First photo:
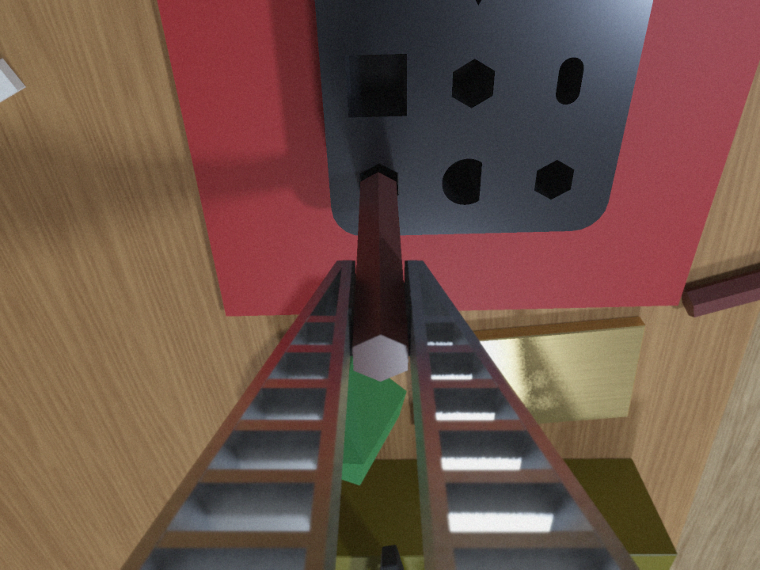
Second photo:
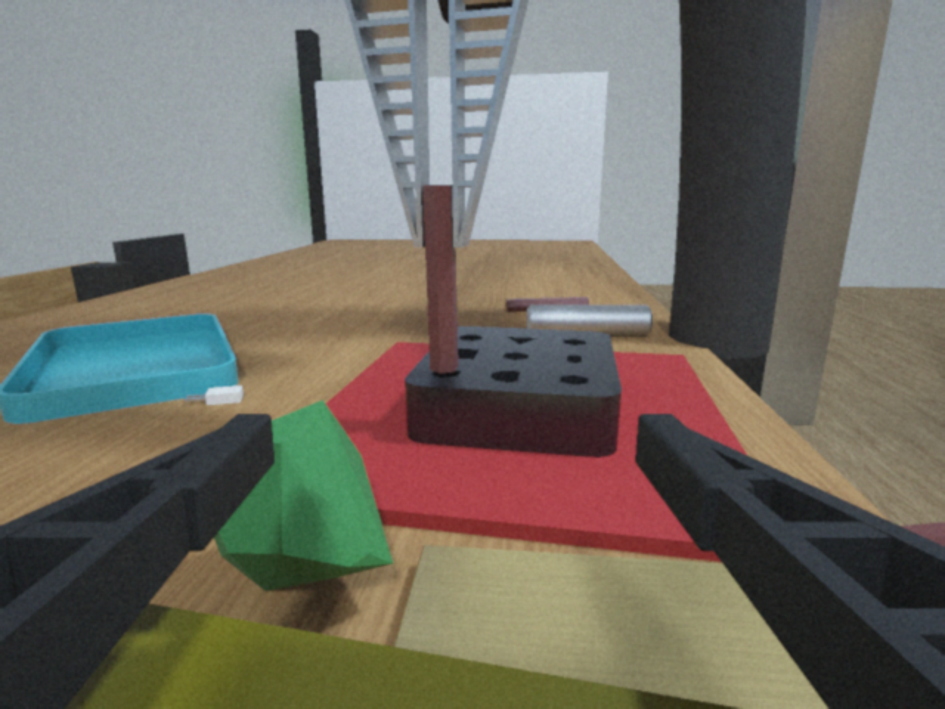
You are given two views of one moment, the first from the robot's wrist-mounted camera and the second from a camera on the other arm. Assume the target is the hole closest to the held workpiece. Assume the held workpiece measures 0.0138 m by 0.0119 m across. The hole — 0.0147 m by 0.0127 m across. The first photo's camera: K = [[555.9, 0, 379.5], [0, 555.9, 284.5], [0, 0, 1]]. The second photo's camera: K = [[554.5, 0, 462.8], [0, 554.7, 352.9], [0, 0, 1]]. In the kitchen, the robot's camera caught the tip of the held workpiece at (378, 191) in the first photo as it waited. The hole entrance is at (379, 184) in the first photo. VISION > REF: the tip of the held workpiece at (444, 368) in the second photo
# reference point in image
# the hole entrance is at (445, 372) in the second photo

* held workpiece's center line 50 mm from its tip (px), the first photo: (379, 275)
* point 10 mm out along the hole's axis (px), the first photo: (379, 196)
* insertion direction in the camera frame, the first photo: [-0.01, -0.55, 0.84]
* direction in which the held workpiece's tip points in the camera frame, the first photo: [-0.01, -0.58, 0.81]
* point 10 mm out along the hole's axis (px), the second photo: (445, 352)
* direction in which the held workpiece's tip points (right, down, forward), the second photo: [0.02, 0.95, 0.32]
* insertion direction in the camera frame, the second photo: [0.01, 0.96, 0.29]
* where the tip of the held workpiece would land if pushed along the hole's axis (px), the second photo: (444, 373)
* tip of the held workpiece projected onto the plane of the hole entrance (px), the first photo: (378, 187)
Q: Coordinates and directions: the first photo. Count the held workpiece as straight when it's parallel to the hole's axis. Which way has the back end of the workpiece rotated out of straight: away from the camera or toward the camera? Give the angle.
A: Away from the camera, 2°
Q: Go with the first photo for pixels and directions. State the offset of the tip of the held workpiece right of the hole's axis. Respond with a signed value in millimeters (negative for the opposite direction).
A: 0
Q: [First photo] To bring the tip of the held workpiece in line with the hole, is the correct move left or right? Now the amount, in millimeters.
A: 0 mm
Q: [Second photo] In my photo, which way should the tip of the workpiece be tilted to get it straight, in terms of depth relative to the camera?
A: Toward the camera
